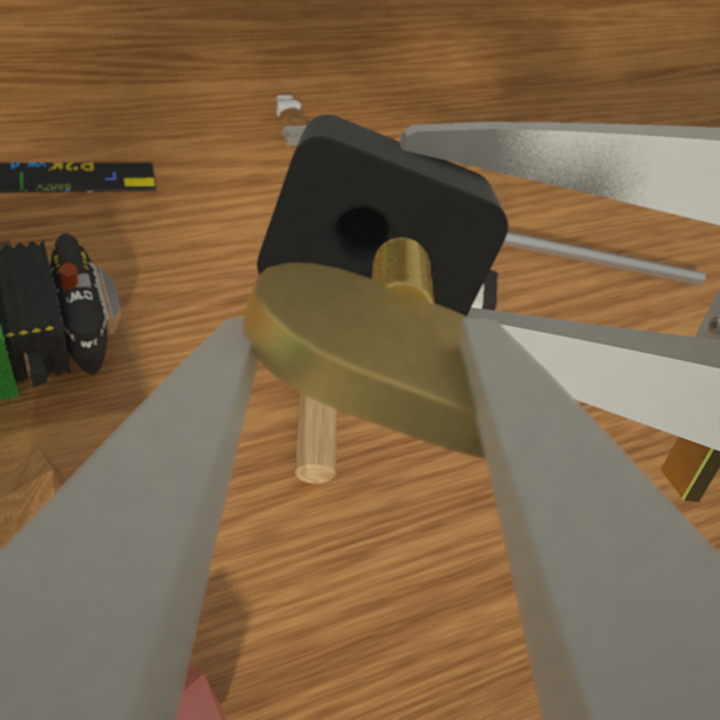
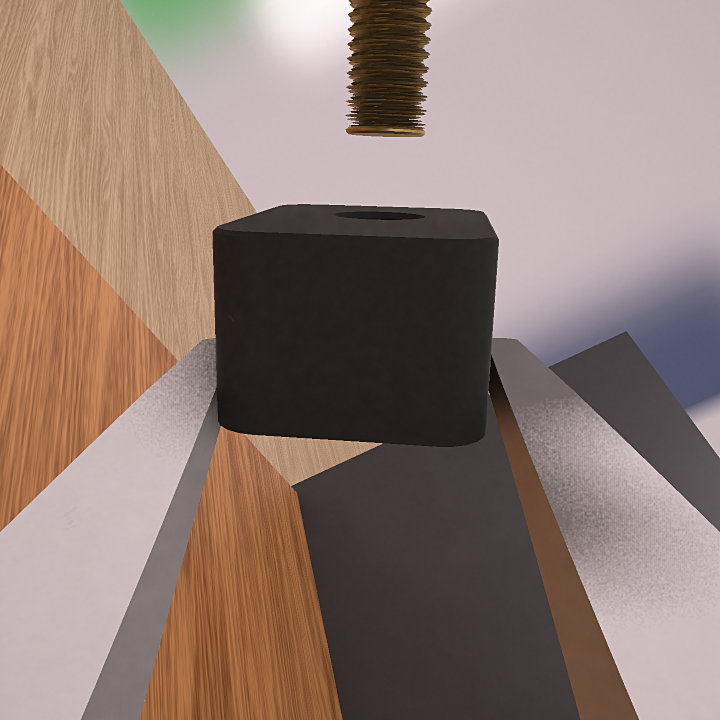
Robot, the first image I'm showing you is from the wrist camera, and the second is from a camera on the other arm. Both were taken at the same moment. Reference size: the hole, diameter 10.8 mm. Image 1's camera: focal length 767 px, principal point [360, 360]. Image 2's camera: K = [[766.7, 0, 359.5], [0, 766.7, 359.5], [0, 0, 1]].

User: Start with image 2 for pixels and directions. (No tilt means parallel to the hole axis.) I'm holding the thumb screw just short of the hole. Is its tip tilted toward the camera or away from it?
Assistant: Toward the camera.

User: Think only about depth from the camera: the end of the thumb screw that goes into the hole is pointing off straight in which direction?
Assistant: Toward the camera

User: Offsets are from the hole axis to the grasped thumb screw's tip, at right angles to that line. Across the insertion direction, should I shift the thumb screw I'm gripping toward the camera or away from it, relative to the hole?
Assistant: I should shift it away from the camera.
